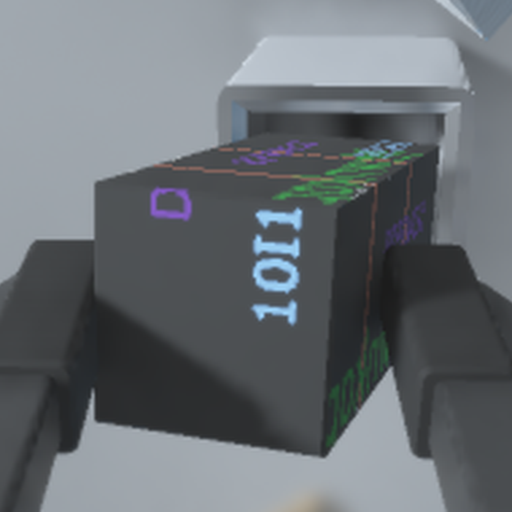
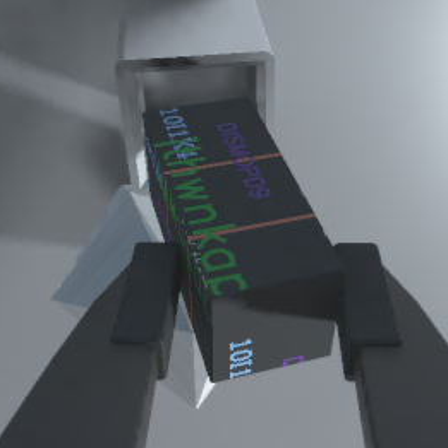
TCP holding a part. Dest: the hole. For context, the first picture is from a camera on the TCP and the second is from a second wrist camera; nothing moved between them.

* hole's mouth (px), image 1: (341, 212)
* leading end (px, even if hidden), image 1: (346, 226)
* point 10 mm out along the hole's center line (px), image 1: (338, 231)
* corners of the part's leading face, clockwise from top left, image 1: (270, 135), (437, 147), (421, 316), (263, 297)
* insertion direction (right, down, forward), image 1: [0.13, -0.41, 0.90]
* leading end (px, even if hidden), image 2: (197, 147)
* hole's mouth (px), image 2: (199, 127)
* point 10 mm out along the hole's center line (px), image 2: (201, 147)
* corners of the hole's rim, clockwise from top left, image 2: (133, 76), (257, 68), (258, 173), (147, 181)
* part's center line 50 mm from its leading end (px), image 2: (260, 294)
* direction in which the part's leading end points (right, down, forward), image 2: [-0.29, -0.67, 0.68]
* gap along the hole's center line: 9.0 mm
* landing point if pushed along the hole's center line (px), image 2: (195, 129)
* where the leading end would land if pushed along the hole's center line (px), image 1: (348, 209)
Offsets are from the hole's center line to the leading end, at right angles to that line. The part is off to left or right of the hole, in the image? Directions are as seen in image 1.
Right
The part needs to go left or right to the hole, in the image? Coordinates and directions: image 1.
Left
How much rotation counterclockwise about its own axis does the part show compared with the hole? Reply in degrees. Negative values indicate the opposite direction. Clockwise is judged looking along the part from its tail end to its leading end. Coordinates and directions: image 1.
-1
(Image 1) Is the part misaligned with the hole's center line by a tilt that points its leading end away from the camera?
yes
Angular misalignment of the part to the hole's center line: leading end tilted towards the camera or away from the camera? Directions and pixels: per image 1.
away
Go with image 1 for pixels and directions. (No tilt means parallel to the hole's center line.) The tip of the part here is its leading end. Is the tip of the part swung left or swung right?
It's swung right.
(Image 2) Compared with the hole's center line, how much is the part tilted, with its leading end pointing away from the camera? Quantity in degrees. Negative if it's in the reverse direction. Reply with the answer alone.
-7
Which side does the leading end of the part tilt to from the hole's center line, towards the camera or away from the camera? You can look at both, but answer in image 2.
towards
